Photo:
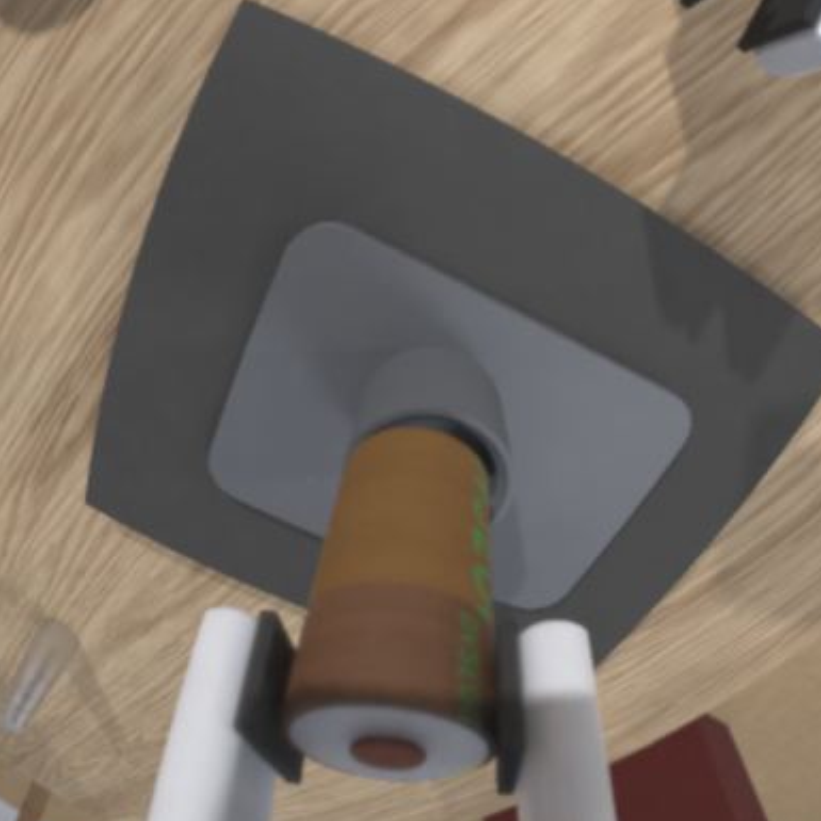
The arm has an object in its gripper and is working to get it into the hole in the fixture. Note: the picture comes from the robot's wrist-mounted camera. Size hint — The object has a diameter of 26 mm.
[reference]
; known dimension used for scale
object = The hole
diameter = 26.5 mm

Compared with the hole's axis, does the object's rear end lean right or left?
left
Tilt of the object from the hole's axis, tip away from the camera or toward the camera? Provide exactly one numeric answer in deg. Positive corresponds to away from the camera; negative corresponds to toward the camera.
-6
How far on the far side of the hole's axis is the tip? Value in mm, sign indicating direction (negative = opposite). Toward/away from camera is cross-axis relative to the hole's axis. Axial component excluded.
-3.5
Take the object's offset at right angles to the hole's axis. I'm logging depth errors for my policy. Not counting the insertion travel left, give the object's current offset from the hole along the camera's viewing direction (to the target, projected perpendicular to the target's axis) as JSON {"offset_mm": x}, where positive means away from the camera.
{"offset_mm": -3.5}
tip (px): [415, 485]
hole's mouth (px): [428, 485]
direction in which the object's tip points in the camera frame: [-0.03, -0.44, 0.90]
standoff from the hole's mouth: 5.3 mm
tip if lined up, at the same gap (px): [427, 501]
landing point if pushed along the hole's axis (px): [416, 468]
